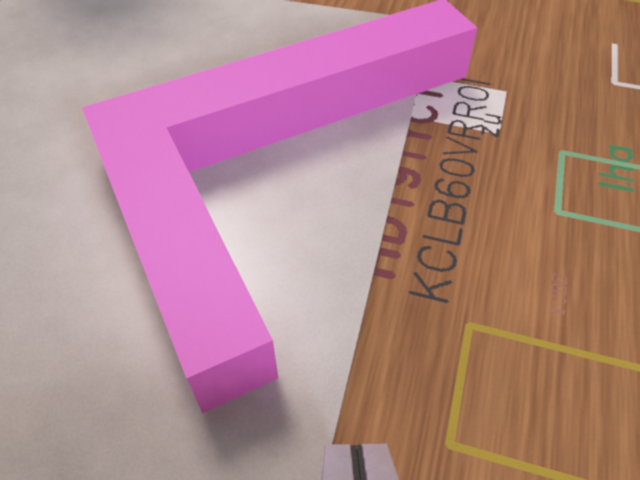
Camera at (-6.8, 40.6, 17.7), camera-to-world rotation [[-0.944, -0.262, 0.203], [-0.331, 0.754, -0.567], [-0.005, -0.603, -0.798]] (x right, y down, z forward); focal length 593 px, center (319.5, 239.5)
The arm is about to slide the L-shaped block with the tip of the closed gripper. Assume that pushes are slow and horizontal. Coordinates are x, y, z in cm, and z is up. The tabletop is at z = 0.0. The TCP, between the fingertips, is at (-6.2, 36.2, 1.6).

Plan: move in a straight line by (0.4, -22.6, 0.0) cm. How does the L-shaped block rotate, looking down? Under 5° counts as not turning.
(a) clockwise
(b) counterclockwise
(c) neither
c
